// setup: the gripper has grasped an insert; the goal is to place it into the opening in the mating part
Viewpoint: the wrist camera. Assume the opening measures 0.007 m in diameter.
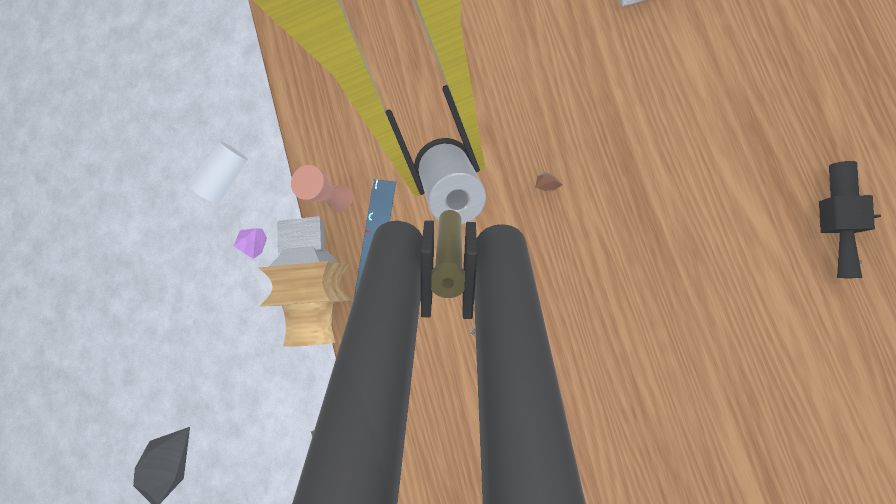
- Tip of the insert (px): (450, 220)
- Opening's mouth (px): (457, 200)
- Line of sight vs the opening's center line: 29 degrees
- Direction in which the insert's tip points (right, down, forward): [0.02, -0.55, 0.84]
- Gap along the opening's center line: 11.4 mm
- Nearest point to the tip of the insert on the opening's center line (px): (465, 218)
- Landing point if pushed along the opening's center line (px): (443, 201)
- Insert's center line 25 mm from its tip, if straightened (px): (468, 270)
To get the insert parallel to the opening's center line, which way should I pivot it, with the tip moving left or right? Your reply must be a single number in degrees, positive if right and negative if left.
-11
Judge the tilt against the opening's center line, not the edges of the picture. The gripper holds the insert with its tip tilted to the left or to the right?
The tip is tilted to the right.
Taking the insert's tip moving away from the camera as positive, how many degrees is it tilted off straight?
4°
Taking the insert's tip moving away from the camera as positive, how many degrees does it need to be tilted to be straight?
-4°
